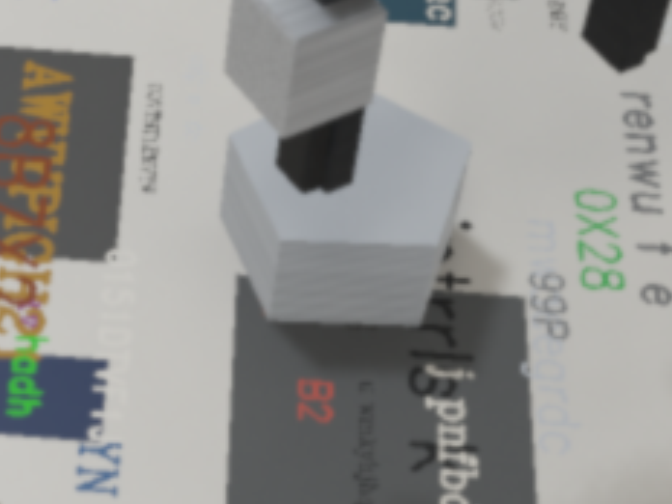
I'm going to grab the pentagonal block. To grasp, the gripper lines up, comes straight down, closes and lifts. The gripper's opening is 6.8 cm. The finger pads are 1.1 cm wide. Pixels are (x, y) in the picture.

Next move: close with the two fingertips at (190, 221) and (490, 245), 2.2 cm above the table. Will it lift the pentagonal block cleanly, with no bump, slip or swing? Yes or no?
Yes
